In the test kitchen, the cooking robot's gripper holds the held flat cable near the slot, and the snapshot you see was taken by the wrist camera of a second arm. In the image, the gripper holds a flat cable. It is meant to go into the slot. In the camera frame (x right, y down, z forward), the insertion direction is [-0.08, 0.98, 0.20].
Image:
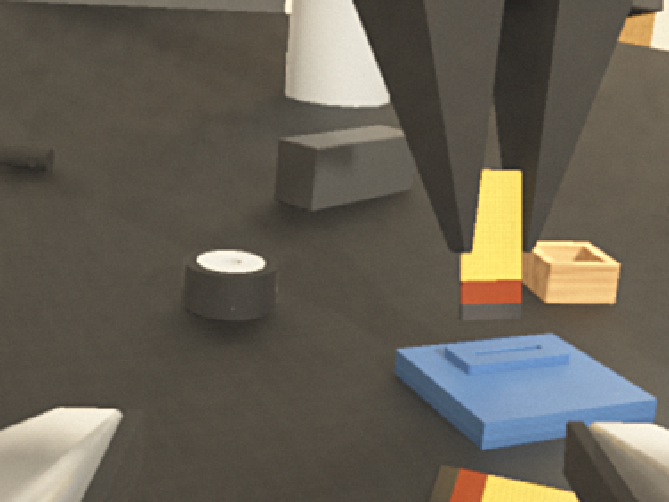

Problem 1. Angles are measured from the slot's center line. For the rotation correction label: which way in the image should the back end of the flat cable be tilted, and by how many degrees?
Right, 7°
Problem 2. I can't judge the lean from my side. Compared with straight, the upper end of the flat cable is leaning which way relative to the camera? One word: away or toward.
away
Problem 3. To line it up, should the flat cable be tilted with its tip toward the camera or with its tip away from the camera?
Tilt it 13° with its tip away from the camera.
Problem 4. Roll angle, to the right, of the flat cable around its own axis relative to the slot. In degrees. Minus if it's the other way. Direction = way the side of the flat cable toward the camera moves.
4
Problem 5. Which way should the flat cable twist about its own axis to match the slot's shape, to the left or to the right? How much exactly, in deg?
4 degrees left
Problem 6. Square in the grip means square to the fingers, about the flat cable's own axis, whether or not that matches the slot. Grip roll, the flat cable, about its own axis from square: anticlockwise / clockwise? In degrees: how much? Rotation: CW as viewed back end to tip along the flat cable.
5 degrees clockwise
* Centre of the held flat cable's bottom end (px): [491, 318]
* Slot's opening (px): [507, 349]
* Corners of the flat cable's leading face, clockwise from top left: [460, 320], [519, 317], [521, 317], [461, 320]
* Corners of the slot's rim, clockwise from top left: [472, 352], [537, 345], [541, 347], [476, 354]
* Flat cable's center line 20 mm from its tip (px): [491, 241]
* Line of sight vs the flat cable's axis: 84 degrees
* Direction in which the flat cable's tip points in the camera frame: [-0.01, 1.00, -0.05]
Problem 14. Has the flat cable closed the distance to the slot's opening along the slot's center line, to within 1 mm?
No
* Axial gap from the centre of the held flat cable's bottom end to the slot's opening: 7.3 mm
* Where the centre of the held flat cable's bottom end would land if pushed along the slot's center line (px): [487, 345]
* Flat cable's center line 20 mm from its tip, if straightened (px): [499, 244]
